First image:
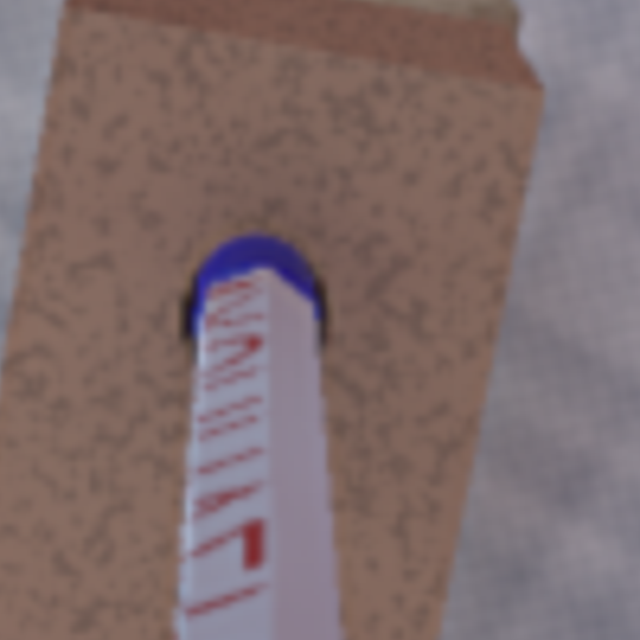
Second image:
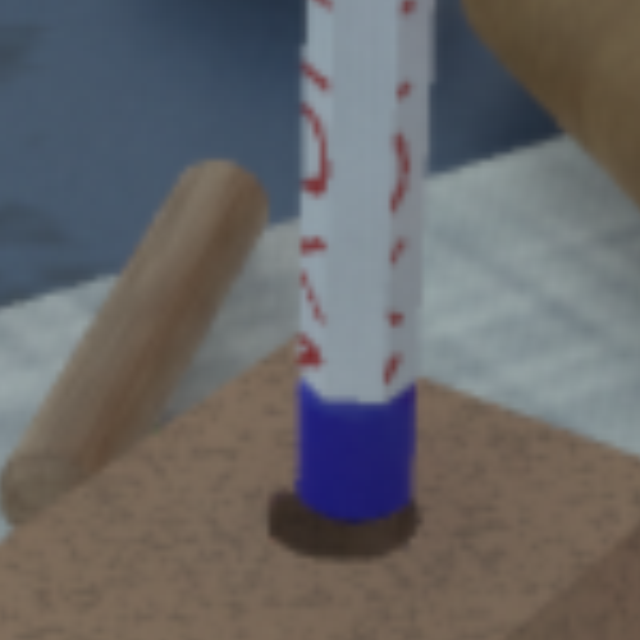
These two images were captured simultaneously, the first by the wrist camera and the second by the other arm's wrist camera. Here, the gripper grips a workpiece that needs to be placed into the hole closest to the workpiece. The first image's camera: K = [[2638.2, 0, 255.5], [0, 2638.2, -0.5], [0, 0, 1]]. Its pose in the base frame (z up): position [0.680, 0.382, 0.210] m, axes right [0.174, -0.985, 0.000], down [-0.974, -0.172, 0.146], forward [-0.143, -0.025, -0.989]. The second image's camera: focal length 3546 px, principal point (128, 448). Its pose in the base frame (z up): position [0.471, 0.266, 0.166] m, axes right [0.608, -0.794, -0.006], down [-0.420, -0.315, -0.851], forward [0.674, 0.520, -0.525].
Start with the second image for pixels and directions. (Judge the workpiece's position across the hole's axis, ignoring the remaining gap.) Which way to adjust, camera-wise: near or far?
Near.
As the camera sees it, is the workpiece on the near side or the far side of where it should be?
the far side
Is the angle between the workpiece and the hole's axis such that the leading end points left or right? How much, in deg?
0°
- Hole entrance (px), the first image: (256, 317)
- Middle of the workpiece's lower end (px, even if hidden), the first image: (255, 287)
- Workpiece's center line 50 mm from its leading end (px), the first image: (255, 554)
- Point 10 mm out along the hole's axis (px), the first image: (256, 359)
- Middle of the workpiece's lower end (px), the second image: (353, 500)
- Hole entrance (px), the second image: (341, 517)
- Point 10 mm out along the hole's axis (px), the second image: (345, 386)
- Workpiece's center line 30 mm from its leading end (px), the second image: (367, 88)
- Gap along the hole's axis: 0.1 mm
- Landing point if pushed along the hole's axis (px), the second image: (353, 501)
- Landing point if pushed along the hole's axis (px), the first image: (255, 286)
